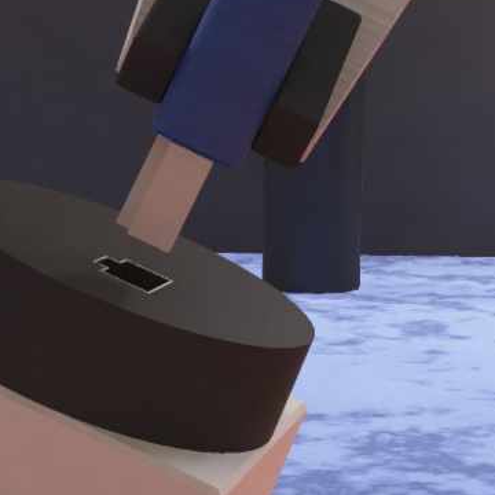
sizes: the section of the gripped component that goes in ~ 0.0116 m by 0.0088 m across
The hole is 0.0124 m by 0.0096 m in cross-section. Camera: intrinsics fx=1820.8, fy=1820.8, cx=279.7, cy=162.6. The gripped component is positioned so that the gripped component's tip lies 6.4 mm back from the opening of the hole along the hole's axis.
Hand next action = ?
Swing the gripped component's rear end 4° left, pivoting on its tip. Twist it 12° clockwise, as seen from its rear end. Shift the gripped component 1.1 mm farther from the camera. Then guide it straight in.

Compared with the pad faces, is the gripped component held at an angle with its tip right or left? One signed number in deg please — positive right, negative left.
0
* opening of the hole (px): (137, 276)
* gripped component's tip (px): (150, 237)
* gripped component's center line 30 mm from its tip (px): (241, 52)
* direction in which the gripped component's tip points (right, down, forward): [-0.44, 0.89, 0.12]
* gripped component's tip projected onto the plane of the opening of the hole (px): (134, 277)
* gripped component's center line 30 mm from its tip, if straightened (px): (228, 46)
